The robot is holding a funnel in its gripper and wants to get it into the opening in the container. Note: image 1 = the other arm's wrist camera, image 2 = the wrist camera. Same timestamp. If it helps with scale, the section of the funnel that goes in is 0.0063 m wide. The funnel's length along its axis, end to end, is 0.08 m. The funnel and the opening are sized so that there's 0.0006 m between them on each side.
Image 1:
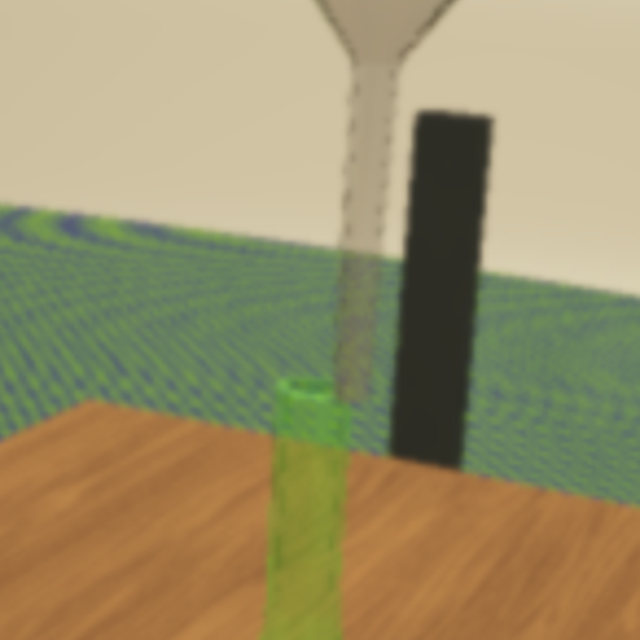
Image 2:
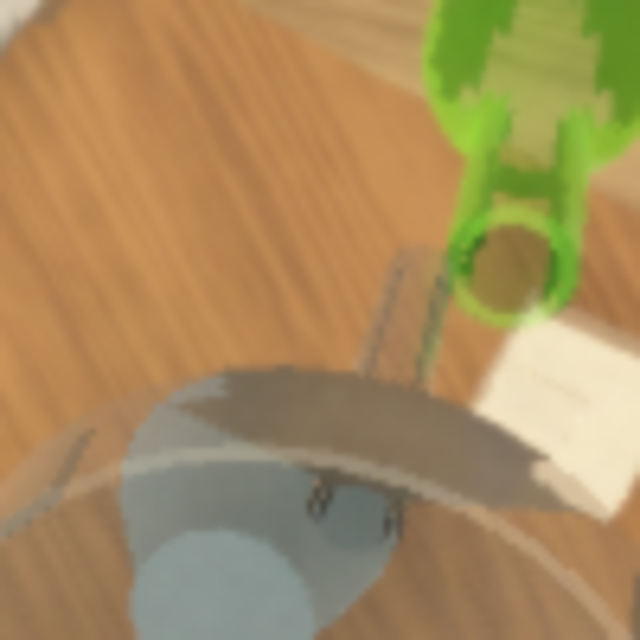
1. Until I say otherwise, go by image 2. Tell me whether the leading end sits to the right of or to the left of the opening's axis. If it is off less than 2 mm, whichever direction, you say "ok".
Left
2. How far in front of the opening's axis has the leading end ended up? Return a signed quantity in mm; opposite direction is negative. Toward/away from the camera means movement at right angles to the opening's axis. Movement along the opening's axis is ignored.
-1.7
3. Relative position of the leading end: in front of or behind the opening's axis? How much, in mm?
Behind, 1.7 mm
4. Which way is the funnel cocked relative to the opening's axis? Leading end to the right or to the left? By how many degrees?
0°
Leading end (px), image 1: (350, 397)
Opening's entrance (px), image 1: (314, 386)
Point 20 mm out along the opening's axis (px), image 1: (323, 241)
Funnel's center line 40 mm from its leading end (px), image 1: (373, 96)
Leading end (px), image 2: (420, 274)
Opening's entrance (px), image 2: (510, 270)
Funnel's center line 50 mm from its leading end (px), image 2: (344, 559)
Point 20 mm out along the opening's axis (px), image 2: (495, 368)
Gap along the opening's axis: 0.2 mm
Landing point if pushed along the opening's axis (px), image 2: (420, 273)
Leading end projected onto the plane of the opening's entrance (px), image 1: (350, 398)
